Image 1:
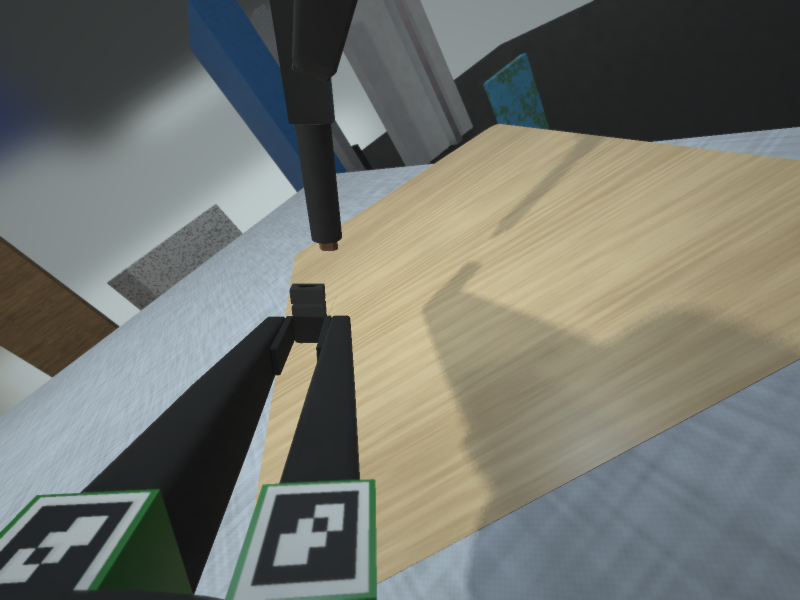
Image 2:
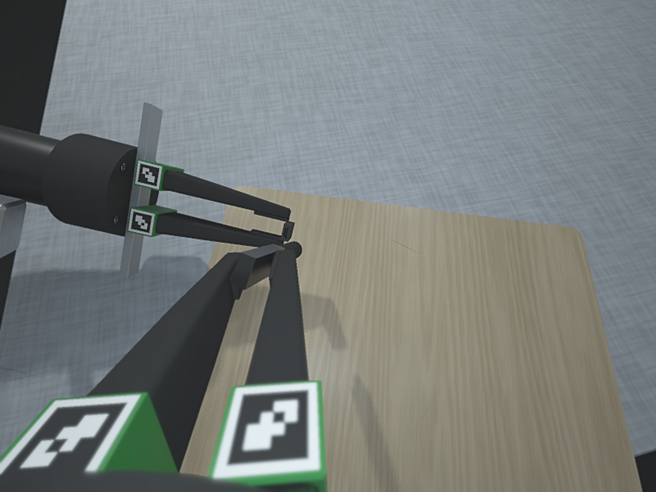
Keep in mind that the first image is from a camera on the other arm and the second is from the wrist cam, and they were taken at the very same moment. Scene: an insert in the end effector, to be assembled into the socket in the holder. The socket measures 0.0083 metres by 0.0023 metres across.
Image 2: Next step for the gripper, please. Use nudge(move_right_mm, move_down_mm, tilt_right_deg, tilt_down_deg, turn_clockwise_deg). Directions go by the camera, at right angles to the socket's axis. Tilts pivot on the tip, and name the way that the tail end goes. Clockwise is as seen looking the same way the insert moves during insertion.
nudge(-7.7, -9.6, 8, 4, -6)

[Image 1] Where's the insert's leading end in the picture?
[328, 250]

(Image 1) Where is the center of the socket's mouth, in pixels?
[307, 285]

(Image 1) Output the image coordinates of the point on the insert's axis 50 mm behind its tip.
[310, 102]

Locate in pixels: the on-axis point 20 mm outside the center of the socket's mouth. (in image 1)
[302, 232]

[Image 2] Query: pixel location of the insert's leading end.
[295, 249]

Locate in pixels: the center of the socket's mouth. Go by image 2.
[285, 232]

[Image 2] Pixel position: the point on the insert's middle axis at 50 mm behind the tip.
[271, 259]

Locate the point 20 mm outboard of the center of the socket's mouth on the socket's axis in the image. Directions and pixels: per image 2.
[281, 236]

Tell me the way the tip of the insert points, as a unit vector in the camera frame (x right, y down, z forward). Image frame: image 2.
[0.13, -0.09, 0.99]

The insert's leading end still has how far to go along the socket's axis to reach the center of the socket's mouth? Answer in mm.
10.7 mm

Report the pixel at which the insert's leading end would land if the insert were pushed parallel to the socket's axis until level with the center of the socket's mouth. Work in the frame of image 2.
[297, 246]

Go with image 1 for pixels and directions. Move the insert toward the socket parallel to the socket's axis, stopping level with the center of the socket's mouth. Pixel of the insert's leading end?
[330, 276]

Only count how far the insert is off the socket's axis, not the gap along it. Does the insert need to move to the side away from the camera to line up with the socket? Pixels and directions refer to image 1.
No

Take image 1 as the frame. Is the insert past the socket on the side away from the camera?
Yes
